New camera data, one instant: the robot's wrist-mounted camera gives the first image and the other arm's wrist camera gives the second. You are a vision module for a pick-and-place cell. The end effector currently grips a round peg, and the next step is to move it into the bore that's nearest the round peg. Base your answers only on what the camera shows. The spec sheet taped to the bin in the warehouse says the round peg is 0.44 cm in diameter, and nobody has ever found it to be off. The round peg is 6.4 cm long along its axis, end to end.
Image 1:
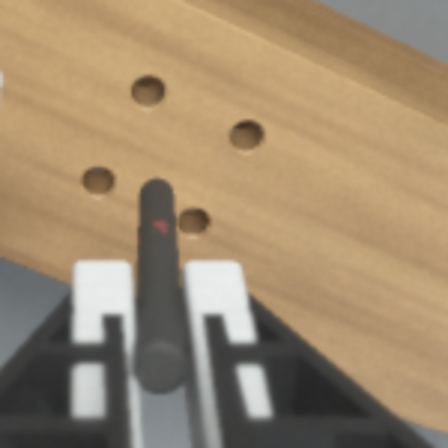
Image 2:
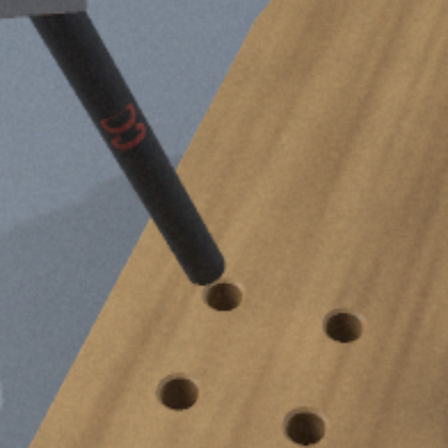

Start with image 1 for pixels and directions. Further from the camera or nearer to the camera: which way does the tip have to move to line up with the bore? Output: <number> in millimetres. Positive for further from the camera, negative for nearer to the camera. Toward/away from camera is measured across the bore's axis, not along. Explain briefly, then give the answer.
Image 1: tip at (156, 194), bore at (148, 93)
Image 2: tip at (207, 270), bore at (179, 391)
Let g be the gap along the axis, d the offset away from image 1's camera, and s the offset to the right in image 1
s ≈ -0.3 mm
In image 1 it looks 12.9 mm out along the axis: 0.42 g + 0.91 d = 12.9
In image 2 it looks 12.6 mm out along the axis: 0.58 g + 0.11 d + 0.81 s = 12.6
Solving: g = 21.3 mm, d = 4.3 mm
=> -4.3
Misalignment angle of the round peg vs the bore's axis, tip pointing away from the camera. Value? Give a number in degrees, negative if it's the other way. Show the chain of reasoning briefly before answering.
If it were straight, the round peg would be seen about 30° from end-on
It's seen about 12° from end-on
Its back end leans 30 - 12 = 18° nearer to the camera, so its tip points further from the camera
=> 18
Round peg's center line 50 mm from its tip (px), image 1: (158, 314)
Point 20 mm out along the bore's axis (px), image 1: (155, 160)
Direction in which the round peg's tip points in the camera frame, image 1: [0.07, -0.27, 0.96]
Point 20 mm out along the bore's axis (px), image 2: (168, 284)
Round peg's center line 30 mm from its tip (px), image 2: (98, 84)
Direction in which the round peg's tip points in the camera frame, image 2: [0.28, 0.52, 0.81]
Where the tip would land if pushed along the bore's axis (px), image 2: (214, 386)
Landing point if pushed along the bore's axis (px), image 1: (149, 120)
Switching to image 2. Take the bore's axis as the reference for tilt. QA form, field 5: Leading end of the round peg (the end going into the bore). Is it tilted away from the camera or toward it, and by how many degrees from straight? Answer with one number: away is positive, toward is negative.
4°
